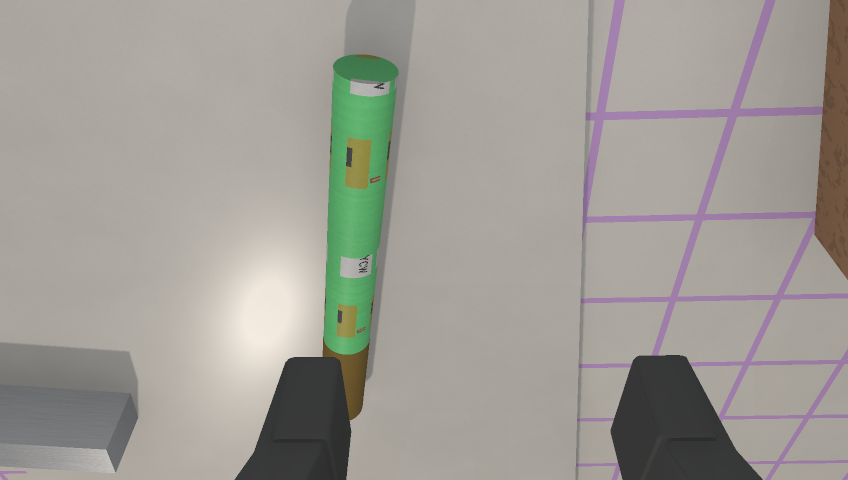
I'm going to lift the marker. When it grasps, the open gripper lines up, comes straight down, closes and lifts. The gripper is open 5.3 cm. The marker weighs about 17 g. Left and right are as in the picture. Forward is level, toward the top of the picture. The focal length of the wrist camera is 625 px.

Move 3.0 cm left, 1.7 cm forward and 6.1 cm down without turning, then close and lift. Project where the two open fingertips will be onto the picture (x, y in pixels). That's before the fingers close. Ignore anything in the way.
[246, 153] and [458, 151]

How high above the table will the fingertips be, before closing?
1.8 cm

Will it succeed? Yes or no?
No
